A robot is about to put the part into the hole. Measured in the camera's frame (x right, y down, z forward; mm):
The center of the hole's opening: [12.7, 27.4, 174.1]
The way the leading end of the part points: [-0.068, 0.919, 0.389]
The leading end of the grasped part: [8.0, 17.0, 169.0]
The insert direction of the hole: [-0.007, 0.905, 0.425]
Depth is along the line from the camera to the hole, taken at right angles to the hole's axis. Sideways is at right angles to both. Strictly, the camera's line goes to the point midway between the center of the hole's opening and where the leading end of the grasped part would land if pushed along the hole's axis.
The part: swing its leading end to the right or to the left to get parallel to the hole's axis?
Right
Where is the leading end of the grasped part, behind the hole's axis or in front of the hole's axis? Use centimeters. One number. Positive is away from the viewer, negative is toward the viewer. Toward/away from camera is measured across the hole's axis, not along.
-0.05
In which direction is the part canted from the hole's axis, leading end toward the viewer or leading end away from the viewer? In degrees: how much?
2° toward
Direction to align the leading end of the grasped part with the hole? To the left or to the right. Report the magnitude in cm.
0.48 cm right
